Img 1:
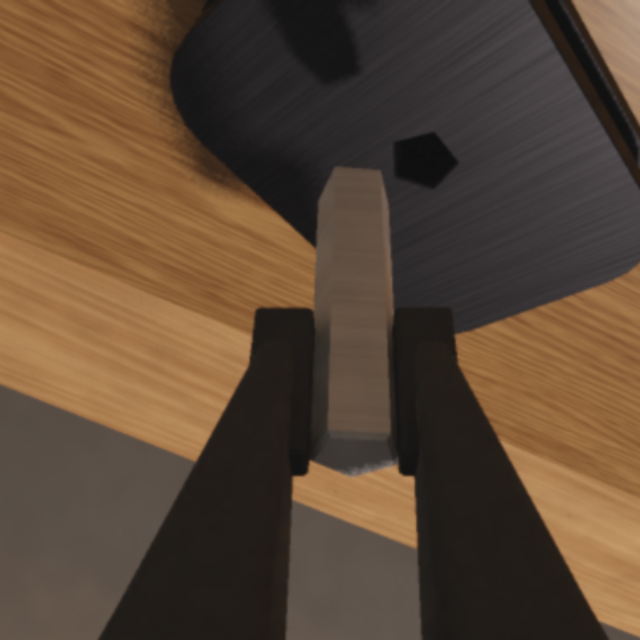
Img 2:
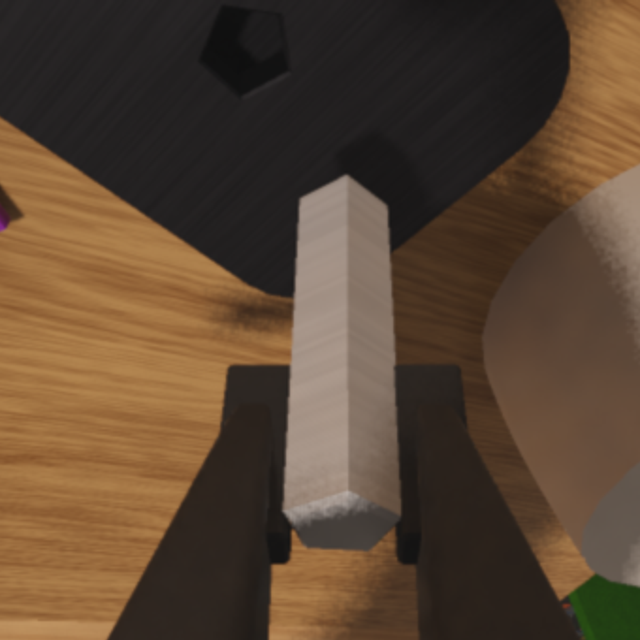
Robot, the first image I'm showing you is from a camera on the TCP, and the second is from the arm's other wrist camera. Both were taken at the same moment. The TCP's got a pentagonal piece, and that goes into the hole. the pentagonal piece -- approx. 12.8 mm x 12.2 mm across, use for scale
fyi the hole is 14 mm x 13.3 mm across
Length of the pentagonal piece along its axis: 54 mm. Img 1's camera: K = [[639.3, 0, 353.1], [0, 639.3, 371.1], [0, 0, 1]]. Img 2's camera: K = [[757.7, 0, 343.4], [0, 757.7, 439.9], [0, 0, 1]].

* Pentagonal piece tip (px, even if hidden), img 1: (354, 191)
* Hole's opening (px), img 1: (422, 161)
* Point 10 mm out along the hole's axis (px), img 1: (417, 191)
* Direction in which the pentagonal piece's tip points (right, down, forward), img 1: [0.00, -0.81, 0.59]
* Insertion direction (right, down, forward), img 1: [0.18, -0.81, 0.56]
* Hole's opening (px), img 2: (247, 52)
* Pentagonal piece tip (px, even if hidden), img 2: (342, 211)
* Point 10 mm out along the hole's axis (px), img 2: (254, 84)
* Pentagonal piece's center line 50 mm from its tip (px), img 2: (342, 495)
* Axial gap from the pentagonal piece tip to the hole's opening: 26 mm
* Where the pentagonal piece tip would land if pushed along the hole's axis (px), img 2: (314, 117)
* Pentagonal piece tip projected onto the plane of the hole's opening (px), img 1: (377, 106)
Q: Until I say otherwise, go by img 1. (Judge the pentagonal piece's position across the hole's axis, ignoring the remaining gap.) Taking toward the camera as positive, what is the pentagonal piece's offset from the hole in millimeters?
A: 10 mm
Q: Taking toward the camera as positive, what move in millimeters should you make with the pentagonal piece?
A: -10 mm
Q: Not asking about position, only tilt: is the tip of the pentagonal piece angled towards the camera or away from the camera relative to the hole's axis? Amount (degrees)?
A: Away, 2.8°
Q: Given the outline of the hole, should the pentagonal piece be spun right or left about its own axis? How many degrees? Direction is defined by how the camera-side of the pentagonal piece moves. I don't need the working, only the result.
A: Left, 28.6°
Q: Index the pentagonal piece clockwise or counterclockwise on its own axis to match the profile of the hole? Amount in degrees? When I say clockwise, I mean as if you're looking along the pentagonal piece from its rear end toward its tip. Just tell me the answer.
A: Counterclockwise, 28.6°
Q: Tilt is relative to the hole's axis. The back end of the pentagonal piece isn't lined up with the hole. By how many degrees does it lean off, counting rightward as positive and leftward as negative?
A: +10.0°
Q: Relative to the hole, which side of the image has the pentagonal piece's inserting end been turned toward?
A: Left
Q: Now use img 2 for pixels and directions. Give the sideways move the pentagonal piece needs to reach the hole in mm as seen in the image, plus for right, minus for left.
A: -8 mm
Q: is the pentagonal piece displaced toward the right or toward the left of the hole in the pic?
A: toward the right
